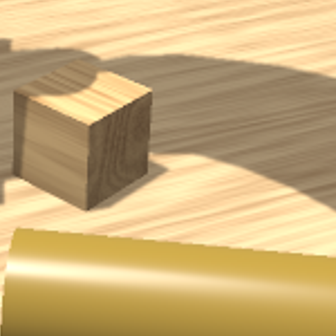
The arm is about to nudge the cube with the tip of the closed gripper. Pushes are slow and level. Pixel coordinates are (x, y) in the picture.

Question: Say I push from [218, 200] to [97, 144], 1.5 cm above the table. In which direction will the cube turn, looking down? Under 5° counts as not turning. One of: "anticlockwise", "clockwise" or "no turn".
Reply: no turn
